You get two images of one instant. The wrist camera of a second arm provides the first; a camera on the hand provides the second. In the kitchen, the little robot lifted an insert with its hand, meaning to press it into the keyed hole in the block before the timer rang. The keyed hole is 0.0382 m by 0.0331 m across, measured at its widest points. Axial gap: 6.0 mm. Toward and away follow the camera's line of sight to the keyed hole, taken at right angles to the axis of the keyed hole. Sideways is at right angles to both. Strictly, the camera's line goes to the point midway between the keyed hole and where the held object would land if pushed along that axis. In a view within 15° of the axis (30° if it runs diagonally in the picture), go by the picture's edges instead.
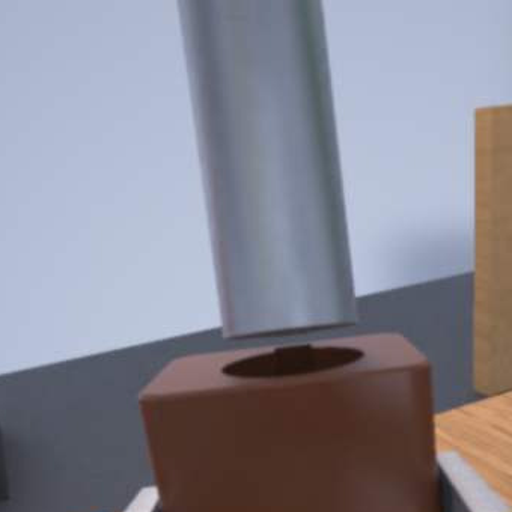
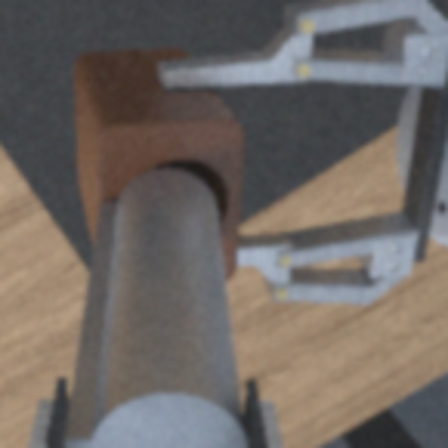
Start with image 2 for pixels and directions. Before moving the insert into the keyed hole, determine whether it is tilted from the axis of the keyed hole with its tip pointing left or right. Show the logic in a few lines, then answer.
Tip at (166, 214)
50 mm back along its center line: (167, 304)
If it were straight, that would be at (202, 302)
The difference has a component of 33.2 px left
At about 3.83 px/mm, that's 33.2 / 3.83 = 8.7 mm
Its rear end leans asin(8.7 / 50) = 10° that way, so its tip points right
Answer: right

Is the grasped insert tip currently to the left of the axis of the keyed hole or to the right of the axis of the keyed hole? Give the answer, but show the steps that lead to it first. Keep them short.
Tip at (166, 214), keyed hole at (179, 205)
Gap along the axis ≈ 6.0 mm
Pushed straight in, it lands at (163, 206)
Its miss has a component of 15.0 px left
Scale that way ≈ 3.1 px/mm
Offset = 15.0 / 3.1 = 4.8 mm
Answer: left

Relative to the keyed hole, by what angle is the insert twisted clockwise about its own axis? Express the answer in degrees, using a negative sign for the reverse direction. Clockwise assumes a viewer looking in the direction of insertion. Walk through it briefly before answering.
Across its tip, its midline runs from (108, 214) to (224, 214)
Matched to the keyed hole, that would run from (108, 214) to (224, 215)
So it's rolled about 1° counterclockwise
Answer: -1

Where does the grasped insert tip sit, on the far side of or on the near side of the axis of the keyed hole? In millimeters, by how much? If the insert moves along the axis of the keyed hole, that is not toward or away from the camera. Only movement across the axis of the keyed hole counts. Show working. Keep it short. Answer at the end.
Image 2: tip at (166, 214), keyed hole at (179, 205)
Image 1: tip at (291, 331), keyed hole at (292, 360)
Let g be the gap along the axis, d the offset away from image 2's camera, and s the offset to the right in image 2
s ≈ -4.8 mm
In image 2 it looks 0.9 mm out along the axis: 0.49 g + 0.87 d + 0.02 s = 0.9
In image 1 it looks 6.8 mm out along the axis: 0.98 g - 0.06 d - 0.17 s = 6.8
Solving: g = 6.0 mm, d = -2.2 mm
Answer: near side, 2.2 mm

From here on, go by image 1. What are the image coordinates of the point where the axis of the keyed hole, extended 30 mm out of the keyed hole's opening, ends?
(275, 223)

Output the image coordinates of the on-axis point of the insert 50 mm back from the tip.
(263, 107)

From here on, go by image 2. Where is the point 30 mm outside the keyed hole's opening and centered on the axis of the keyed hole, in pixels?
(200, 251)

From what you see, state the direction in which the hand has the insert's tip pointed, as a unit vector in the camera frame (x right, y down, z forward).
[-0.01, -0.46, 0.89]

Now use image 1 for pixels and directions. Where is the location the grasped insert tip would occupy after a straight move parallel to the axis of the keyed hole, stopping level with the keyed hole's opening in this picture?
(294, 356)

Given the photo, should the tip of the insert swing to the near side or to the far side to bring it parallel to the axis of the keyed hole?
far side
